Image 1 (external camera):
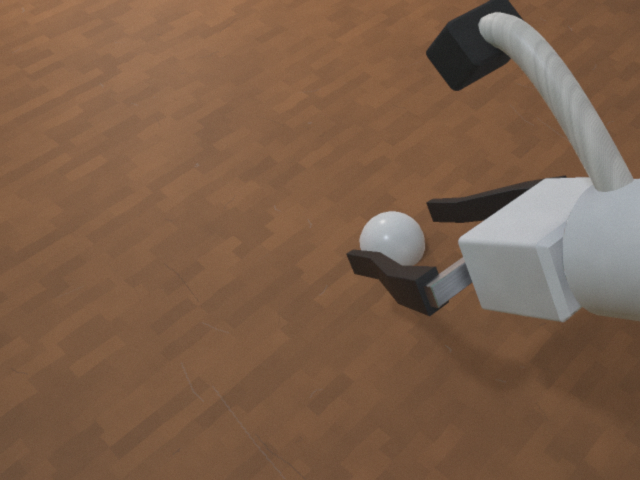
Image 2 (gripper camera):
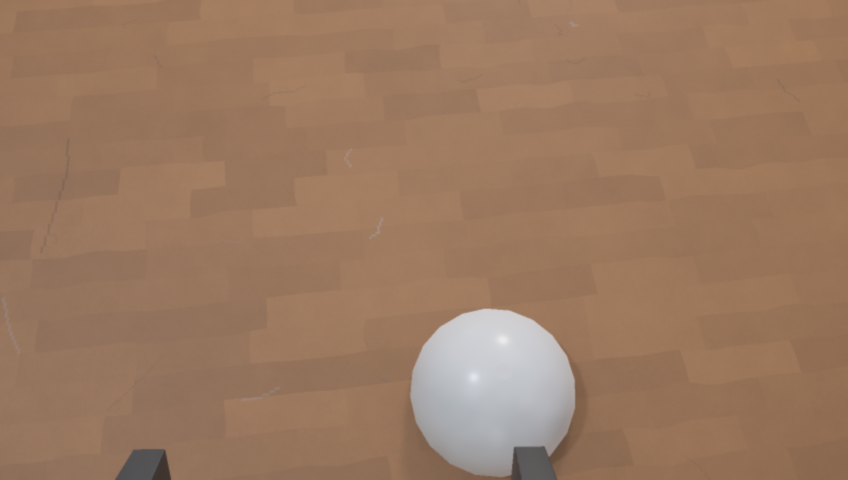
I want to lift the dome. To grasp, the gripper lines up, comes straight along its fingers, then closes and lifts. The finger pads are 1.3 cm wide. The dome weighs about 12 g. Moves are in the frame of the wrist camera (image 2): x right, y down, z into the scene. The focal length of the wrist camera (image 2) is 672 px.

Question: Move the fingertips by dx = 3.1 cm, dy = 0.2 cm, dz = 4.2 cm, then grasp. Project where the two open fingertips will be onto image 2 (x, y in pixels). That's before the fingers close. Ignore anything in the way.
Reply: (375, 421) and (622, 419)

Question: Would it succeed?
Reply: No.

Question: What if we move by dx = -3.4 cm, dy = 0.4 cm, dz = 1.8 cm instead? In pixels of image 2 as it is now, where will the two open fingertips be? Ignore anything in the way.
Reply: (33, 467) and (328, 464)

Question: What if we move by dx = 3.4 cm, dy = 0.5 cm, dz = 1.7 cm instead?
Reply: (383, 474) and (676, 471)
